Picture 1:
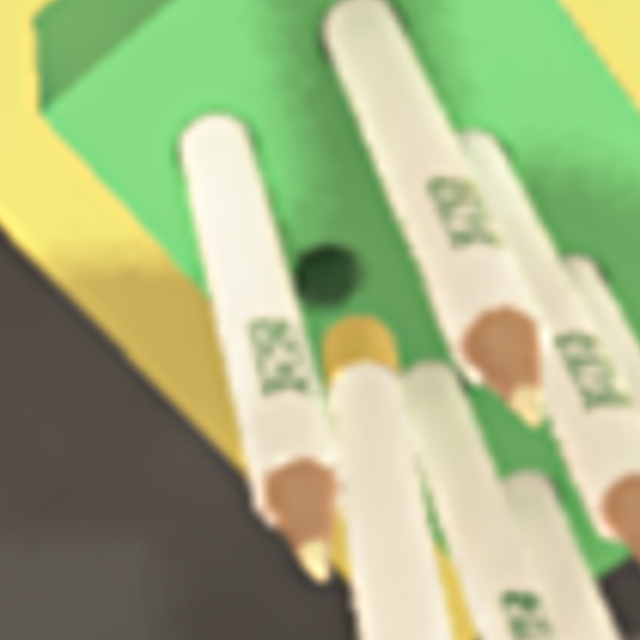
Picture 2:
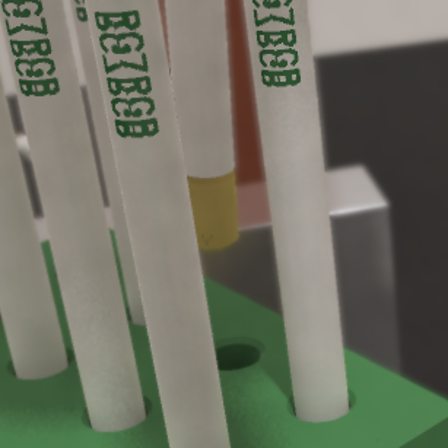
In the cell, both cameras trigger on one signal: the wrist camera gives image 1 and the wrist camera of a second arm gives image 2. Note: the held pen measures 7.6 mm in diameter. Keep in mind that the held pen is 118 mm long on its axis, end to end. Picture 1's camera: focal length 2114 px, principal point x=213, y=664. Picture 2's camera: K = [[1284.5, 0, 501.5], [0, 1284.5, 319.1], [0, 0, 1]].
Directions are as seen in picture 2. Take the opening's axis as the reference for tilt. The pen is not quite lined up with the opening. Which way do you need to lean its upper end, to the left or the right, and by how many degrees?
To the left, 4°
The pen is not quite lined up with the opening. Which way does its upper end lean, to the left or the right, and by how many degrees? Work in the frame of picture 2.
To the right, 4°
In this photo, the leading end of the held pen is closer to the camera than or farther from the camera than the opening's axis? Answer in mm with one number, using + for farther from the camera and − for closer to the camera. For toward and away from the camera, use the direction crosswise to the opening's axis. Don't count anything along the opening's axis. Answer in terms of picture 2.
-1
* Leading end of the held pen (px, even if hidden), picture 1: x=356, y=344
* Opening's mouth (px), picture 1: x=328, y=279
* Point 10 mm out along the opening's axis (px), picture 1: x=340, y=318
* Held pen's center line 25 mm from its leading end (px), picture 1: x=376, y=460
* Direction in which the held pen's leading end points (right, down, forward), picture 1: [-0.02, -0.58, 0.81]
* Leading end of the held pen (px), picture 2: x=212, y=242
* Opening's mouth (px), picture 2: x=233, y=353
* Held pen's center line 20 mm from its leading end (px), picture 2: x=202, y=110
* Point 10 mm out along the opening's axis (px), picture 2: x=224, y=295
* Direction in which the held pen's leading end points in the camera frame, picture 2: [-0.05, 0.87, 0.50]
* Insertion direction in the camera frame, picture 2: [0.02, 0.86, 0.51]
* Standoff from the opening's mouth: 20 mm
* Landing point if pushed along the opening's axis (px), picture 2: x=230, y=358
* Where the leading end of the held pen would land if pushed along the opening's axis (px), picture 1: x=331, y=267
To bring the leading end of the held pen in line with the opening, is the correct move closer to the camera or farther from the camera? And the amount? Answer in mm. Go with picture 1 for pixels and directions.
1 mm farther
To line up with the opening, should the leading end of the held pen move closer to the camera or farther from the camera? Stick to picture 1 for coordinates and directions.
Farther
